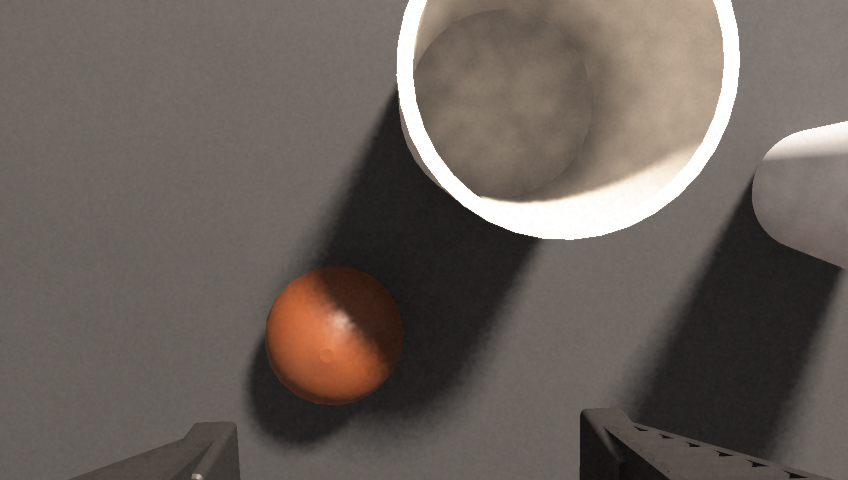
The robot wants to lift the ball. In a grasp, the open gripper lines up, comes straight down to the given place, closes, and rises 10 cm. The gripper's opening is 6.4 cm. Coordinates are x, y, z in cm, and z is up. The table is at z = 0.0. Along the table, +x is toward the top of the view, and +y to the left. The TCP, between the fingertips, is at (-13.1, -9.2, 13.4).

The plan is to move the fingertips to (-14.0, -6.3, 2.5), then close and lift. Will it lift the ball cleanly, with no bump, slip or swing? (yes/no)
yes

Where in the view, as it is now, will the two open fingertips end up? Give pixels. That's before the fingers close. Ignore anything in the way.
(236, 344) and (415, 339)

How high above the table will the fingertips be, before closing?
2.5 cm

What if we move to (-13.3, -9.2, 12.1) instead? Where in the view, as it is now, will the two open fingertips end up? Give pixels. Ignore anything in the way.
(256, 444) and (561, 433)

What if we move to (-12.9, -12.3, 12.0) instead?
(401, 423) and (703, 412)

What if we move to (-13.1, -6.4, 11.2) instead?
(137, 420) and (427, 410)

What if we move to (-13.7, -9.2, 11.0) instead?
(267, 441) and (549, 431)
